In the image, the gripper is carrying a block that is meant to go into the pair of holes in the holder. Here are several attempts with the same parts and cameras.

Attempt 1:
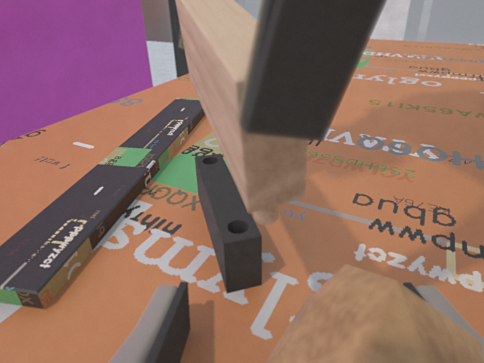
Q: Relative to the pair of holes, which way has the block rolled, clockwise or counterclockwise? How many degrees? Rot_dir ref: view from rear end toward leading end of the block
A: 1° counterclockwise
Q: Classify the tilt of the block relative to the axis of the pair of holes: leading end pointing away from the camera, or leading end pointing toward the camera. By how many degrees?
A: 11° away
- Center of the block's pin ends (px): (237, 156)
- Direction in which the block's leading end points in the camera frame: [0.07, 0.77, 0.63]
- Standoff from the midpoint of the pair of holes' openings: 23.5 mm

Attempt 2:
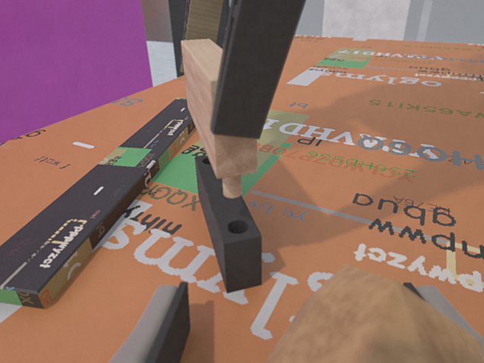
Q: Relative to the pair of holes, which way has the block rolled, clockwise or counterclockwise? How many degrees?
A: 0°
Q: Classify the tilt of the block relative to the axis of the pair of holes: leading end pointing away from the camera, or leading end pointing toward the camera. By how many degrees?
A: 0°
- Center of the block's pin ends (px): (217, 160)
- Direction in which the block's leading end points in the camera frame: [0.01, 0.88, 0.47]
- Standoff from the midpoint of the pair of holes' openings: 9.6 mm

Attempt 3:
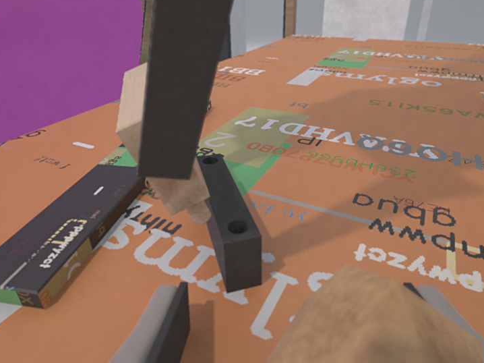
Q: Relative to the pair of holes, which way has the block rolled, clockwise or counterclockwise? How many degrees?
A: 0°
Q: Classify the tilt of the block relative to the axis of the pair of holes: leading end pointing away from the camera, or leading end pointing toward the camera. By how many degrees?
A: 2° away
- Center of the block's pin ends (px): (192, 181)
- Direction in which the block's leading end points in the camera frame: [0.35, 0.79, 0.51]
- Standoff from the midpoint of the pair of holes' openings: 4.7 mm

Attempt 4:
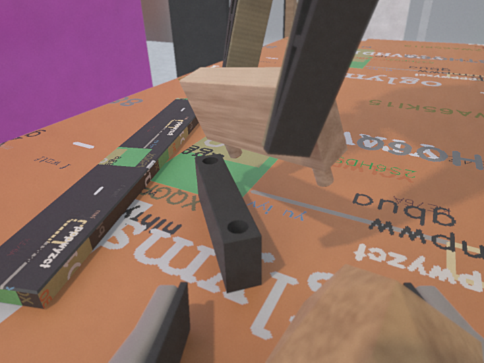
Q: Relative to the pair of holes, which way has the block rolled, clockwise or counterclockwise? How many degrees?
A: 26° counterclockwise
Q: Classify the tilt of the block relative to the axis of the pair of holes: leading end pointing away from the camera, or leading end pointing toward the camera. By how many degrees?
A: 5° away
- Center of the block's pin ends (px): (275, 167)
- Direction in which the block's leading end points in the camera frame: [0.34, 0.79, 0.51]
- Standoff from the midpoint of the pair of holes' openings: 5.5 mm

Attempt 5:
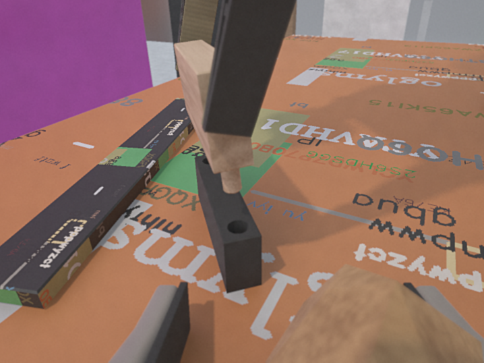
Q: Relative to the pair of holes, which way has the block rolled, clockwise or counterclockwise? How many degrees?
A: 0°
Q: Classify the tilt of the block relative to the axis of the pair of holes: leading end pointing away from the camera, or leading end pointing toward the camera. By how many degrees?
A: 1° toward
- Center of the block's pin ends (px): (217, 158)
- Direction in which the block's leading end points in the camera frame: [0.10, 0.89, 0.45]
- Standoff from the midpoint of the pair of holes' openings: 10.2 mm

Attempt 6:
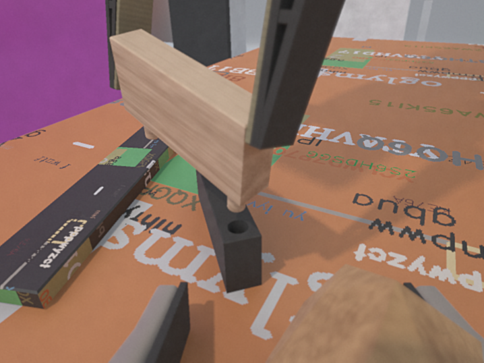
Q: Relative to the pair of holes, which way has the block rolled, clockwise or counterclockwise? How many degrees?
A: 28° counterclockwise
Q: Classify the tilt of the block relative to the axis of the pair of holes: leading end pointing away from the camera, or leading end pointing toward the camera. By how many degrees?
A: 15° away
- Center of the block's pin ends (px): (190, 167)
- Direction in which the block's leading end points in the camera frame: [-0.06, 0.74, 0.67]
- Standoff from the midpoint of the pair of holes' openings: 10.0 mm

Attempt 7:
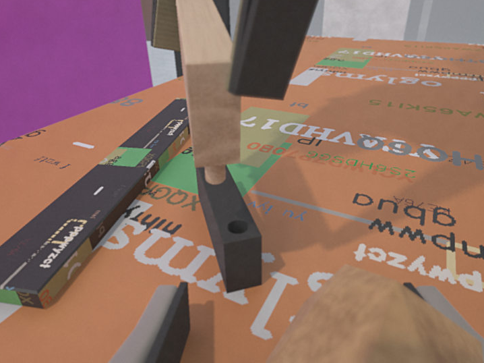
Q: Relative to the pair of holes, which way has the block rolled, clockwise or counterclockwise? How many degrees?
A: 5° clockwise
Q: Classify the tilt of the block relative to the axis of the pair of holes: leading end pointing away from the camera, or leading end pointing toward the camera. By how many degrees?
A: 11° away
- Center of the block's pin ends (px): (206, 134)
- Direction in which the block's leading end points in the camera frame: [-0.03, 0.79, 0.62]
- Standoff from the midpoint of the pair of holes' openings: 21.0 mm

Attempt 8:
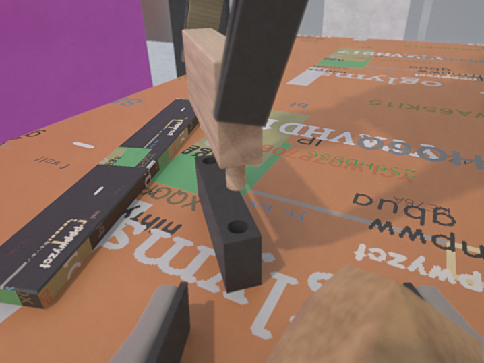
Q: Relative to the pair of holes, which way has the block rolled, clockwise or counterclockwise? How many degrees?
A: 0°
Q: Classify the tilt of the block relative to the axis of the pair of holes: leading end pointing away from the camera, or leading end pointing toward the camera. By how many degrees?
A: 0°
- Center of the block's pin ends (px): (219, 153)
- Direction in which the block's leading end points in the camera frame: [0.02, 0.89, 0.46]
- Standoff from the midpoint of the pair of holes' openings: 13.7 mm
